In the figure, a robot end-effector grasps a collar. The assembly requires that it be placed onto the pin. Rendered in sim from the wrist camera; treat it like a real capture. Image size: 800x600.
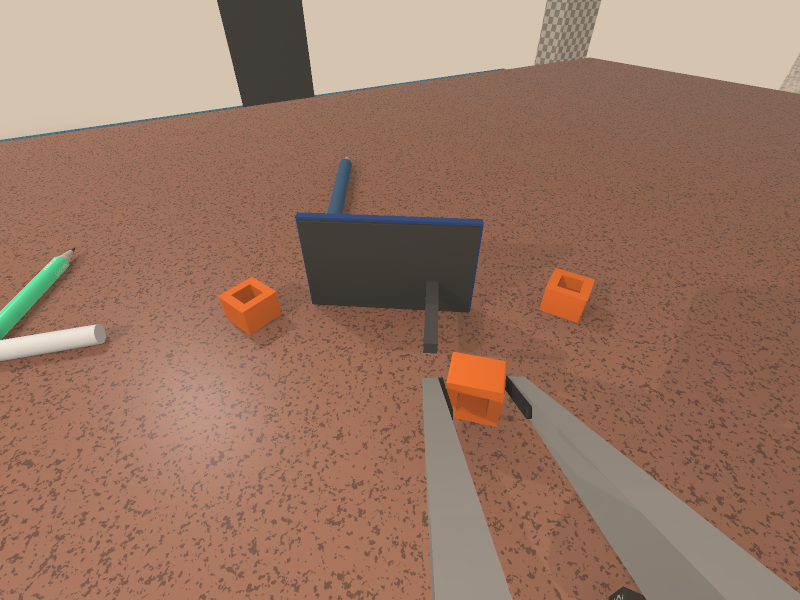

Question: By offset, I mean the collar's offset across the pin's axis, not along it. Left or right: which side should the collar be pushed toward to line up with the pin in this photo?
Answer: left

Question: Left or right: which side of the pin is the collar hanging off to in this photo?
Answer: right

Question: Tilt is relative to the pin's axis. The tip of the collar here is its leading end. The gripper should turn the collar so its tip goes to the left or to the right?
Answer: So the tip goes to the left.
